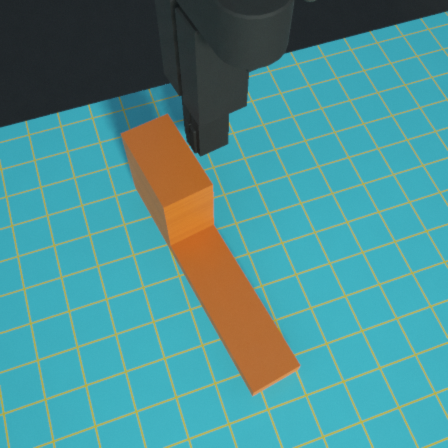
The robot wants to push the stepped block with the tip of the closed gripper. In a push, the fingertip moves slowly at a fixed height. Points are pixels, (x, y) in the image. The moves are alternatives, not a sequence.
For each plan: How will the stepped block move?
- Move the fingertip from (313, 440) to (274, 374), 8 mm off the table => It slides along with almost no turn.
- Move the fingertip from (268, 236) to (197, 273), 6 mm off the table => It slides, and turns clockwise by about 30° (seen from above).
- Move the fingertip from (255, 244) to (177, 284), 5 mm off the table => It slides, and turns clockwise by about 40° (seen from above).
